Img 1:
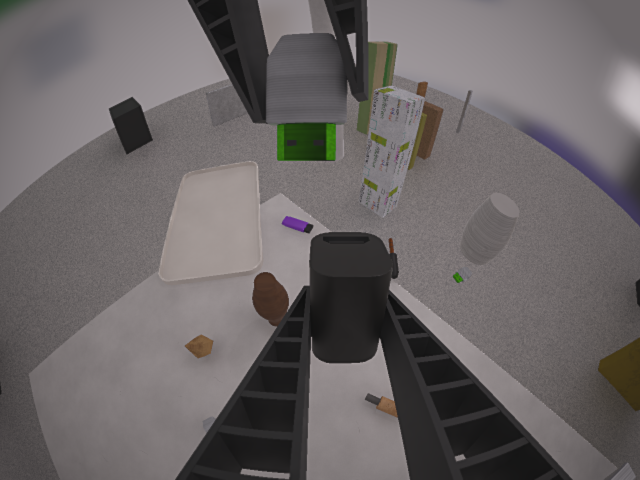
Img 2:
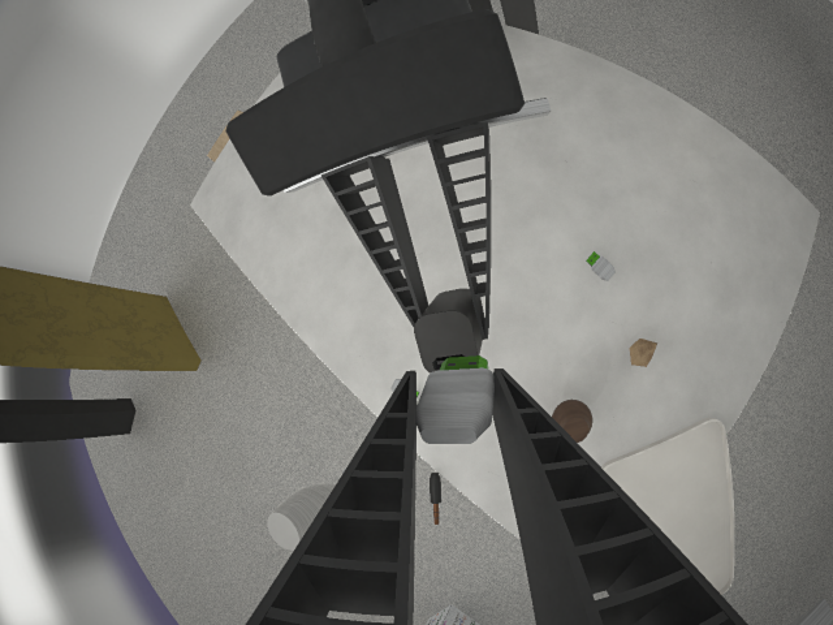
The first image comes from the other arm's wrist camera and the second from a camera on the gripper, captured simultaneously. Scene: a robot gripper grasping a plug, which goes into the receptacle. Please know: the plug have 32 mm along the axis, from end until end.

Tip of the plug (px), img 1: (306, 160)
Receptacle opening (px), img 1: (346, 239)
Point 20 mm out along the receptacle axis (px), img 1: (349, 177)
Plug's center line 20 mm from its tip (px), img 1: (306, 79)
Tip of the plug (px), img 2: (464, 362)
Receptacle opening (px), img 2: (450, 362)
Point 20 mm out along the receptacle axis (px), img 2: (440, 387)
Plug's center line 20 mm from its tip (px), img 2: (455, 404)
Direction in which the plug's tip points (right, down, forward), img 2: [0.24, -0.42, 0.88]
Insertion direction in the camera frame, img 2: [0.26, -0.31, 0.91]
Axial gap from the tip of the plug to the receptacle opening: 26.4 mm
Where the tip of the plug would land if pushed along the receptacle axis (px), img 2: (473, 331)
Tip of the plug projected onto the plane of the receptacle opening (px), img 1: (308, 257)
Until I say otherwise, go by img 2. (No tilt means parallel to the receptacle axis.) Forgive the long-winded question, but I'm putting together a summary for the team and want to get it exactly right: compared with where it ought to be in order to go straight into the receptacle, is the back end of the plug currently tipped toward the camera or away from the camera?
Away
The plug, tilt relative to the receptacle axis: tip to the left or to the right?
Left
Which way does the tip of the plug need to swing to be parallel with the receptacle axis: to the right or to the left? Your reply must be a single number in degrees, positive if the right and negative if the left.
+3
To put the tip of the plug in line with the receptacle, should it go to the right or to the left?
Left
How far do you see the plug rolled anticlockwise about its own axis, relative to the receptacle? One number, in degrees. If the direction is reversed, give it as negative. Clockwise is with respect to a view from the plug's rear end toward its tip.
-4
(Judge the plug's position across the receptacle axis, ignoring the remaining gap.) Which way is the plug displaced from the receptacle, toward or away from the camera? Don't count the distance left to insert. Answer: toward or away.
toward
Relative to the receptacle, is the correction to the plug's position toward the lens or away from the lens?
Away from the lens
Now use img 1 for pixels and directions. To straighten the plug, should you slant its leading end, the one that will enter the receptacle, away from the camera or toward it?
away
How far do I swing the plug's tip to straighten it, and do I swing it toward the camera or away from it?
6°, away from the camera
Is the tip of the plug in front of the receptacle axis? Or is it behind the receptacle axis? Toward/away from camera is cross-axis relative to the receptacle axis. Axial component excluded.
In front
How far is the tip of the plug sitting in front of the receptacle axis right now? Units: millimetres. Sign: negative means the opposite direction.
+11.5
